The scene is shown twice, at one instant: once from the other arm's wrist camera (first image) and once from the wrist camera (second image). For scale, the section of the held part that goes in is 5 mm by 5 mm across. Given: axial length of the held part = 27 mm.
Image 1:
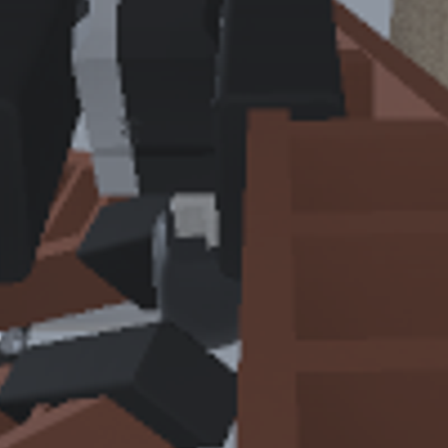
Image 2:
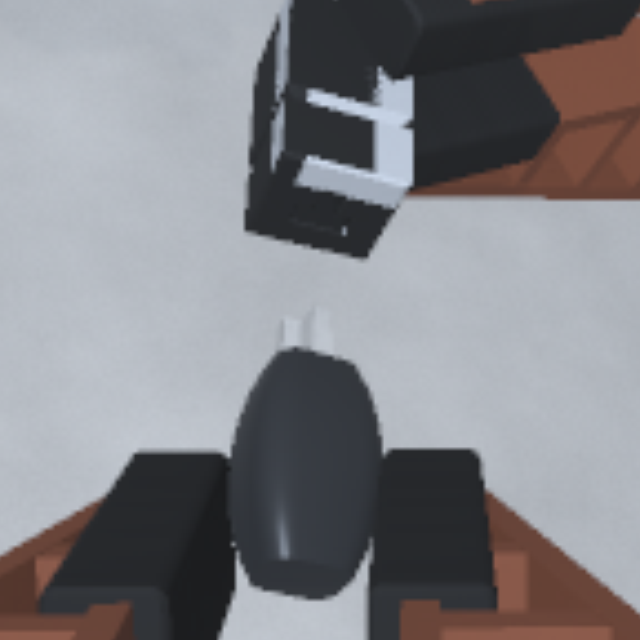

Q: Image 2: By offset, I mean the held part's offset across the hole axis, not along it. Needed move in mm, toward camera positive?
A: 1.7 mm
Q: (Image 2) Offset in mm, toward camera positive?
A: -1.7 mm
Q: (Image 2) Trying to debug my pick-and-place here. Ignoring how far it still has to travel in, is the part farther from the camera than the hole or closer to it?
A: Farther
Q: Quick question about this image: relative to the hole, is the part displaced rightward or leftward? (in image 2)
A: It's displaced leftward.
